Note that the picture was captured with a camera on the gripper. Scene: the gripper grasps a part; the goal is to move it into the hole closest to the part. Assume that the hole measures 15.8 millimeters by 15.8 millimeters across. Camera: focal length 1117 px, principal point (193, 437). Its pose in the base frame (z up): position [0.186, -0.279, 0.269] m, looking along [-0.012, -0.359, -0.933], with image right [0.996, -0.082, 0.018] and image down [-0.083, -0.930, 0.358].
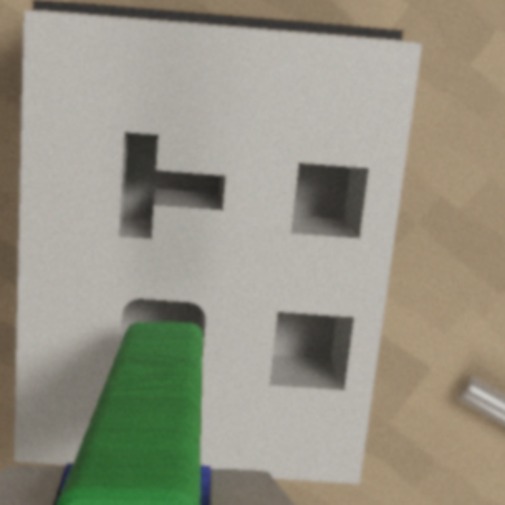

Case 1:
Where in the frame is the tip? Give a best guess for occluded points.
(163, 360)
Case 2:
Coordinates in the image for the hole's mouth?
(162, 341)
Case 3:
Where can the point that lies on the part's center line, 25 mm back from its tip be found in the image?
(157, 392)
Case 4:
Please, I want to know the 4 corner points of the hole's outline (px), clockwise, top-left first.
(122, 296), (207, 303), (200, 383), (117, 378)
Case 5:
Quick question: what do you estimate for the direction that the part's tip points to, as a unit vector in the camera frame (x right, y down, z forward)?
[0.01, -0.27, 0.96]
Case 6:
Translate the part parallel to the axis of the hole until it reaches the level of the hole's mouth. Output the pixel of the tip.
(164, 343)
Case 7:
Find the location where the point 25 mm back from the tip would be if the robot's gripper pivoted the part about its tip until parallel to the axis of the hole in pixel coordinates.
(162, 406)
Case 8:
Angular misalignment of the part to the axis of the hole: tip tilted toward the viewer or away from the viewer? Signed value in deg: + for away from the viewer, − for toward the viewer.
5.1
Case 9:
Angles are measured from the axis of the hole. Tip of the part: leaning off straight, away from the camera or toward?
Away
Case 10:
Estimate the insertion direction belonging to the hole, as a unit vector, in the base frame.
[0.00, 0.00, -1.00]
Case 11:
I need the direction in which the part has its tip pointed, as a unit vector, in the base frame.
[0.02, -0.09, -1.00]
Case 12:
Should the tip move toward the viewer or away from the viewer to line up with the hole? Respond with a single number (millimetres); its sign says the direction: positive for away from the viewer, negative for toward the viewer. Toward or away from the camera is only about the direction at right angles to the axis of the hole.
-0.4
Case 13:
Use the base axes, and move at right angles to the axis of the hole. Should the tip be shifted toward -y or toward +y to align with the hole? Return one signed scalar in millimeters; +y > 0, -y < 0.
0.5
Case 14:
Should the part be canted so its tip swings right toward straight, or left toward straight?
Left
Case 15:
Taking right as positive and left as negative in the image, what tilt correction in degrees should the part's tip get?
-2.0°
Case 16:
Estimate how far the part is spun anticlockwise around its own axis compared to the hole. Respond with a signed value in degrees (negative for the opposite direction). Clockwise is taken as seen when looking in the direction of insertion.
3.8
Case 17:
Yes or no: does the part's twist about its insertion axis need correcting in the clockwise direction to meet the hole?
Yes
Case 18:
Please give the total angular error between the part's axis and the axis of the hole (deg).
5.5
